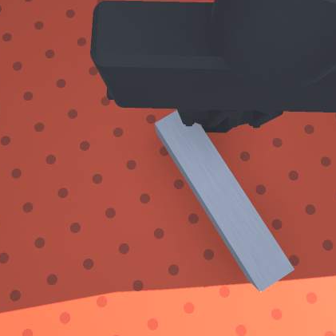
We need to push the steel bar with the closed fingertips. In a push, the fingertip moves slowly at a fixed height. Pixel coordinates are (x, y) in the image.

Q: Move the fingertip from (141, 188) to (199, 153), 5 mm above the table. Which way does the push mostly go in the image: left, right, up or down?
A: right

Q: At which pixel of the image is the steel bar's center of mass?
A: (217, 193)

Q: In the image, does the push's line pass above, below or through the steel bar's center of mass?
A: Above it

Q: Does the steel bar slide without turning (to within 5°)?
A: No
